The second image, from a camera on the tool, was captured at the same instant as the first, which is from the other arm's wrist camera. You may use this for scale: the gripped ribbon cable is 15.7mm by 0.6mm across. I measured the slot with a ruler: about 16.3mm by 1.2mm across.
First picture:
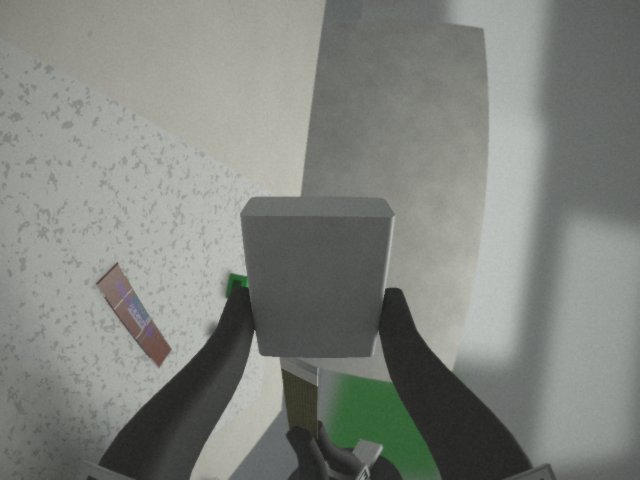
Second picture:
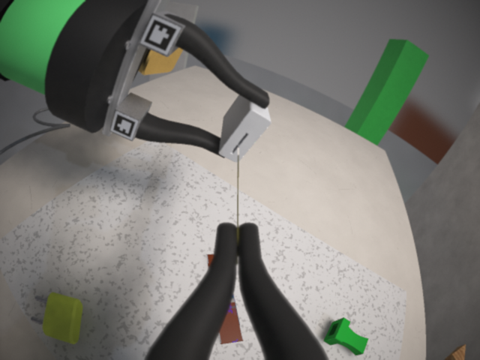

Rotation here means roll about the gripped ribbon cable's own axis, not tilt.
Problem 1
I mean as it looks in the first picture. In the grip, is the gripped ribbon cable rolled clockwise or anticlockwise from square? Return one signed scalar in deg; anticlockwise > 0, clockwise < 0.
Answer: 1
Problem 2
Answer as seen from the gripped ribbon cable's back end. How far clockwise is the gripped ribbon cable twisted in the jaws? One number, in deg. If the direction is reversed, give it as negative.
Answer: 1
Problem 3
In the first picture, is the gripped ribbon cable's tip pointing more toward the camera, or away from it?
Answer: toward
